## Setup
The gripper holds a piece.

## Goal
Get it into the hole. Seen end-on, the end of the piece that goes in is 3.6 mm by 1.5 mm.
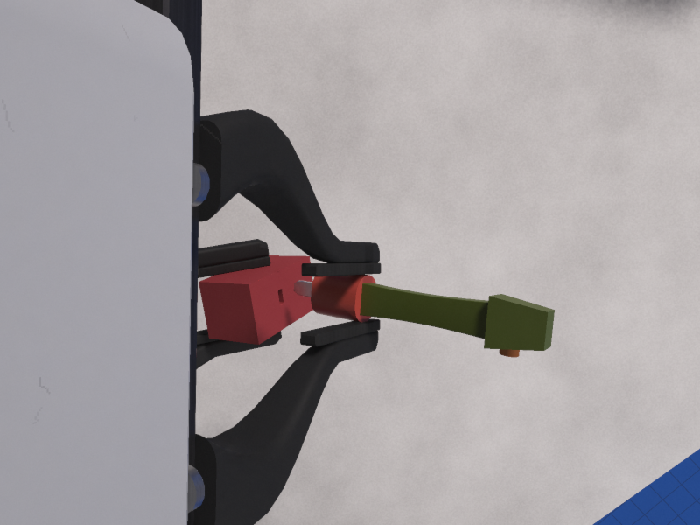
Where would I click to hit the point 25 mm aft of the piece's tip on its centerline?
[384, 301]
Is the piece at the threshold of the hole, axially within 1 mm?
no
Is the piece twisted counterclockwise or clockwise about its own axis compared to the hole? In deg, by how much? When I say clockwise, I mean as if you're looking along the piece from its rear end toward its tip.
Unclear from this view: probably between 33° clockwise and 5° clockwise. A closer look or another angle would help.
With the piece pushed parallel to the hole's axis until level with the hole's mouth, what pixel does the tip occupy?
[277, 285]
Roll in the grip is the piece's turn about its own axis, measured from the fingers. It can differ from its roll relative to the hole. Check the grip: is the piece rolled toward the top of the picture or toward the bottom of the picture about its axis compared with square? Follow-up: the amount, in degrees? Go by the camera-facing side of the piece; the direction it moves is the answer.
Hard to tell from this view: somewhere between 14° up and 14° down. I'd look again from closer, or from another side.
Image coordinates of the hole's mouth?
[281, 297]
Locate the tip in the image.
[294, 286]
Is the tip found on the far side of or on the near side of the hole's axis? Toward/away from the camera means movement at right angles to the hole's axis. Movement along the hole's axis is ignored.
near side
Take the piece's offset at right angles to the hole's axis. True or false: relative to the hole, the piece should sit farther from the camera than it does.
True
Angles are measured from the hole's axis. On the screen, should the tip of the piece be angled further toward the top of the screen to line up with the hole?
No
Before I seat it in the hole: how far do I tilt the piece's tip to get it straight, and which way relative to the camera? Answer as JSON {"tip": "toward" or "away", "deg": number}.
{"tip": "toward", "deg": 4}
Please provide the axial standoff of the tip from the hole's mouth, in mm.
5.4
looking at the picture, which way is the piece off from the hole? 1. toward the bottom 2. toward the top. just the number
2
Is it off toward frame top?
Yes
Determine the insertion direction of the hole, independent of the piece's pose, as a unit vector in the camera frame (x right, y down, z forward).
[-0.87, -0.01, 0.50]
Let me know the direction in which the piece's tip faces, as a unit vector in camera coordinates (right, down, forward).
[-0.82, -0.10, 0.56]
